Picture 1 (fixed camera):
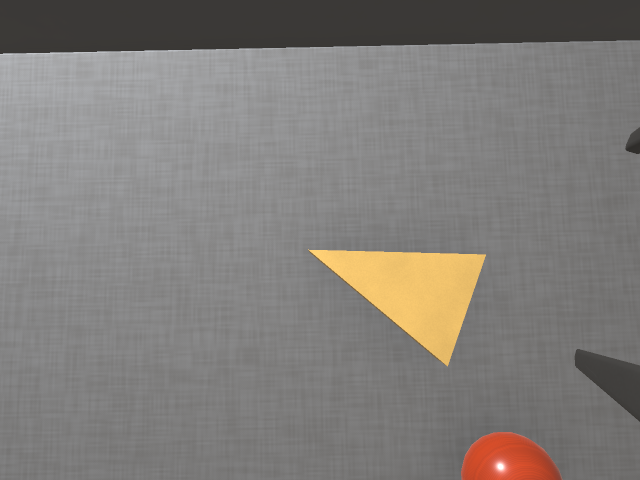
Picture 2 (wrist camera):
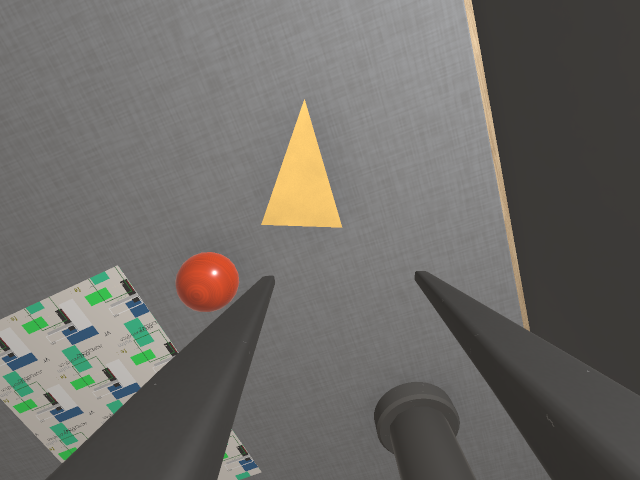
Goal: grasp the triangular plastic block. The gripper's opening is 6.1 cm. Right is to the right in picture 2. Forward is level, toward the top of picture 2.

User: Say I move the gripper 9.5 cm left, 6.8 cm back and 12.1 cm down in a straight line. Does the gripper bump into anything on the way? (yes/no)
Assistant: yes
